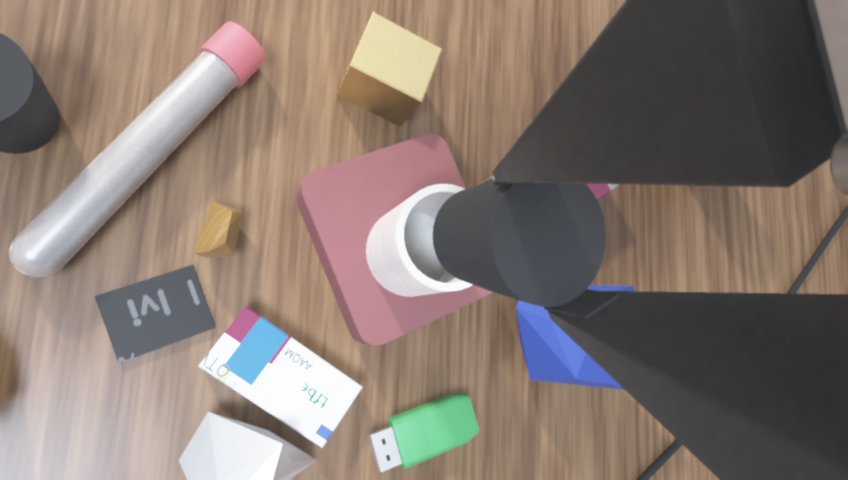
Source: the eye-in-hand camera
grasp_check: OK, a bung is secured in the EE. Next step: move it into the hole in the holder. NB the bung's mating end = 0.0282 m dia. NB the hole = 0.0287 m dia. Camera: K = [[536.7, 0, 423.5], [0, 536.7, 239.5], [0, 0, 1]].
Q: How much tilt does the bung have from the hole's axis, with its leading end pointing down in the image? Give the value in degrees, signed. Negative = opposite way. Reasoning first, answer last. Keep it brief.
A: Leading end at [475, 235]
30 mm back along its center line: [542, 237]
If it were straight, that would be at [532, 215]
The difference has a component of 24.6 px down in the image
At about 4.56 px/mm, that's 24.6 / 4.56 = 5.4 mm
Its back end leans asin(5.4 / 30) = 10° that way, so its leading end points up in the image
Answer: -10

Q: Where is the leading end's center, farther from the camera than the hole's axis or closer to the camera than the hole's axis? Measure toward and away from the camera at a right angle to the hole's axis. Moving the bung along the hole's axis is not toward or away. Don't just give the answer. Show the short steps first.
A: Leading end at [475, 235], hole at [448, 236]
Gap along the axis ≈ 20.9 mm
Pushed straight in, it lands at [446, 245]
Its miss has a component of 4.3 px closer to the camera
Scale that way ≈ 2.99 px/mm
Offset = 4.3 / 2.99 = 1.4 mm
Answer: Closer

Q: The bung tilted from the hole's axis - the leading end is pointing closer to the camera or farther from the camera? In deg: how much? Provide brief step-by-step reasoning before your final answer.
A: Leading end at [475, 235]
30 mm back along its center line: [542, 237]
If it were straight, that would be at [532, 215]
The difference has a component of 2.7 px farther from the camera
At about 3.92 px/mm, that's 2.7 / 3.92 = 0.7 mm
Its back end leans asin(0.7 / 30) = 1° that way, so its leading end points closer to the camera
Answer: 1 degree closer
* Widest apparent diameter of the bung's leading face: 94 px
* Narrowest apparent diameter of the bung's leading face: 82 px
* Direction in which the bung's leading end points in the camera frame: [-0.41, -0.02, 0.91]
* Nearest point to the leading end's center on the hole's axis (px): [476, 225]
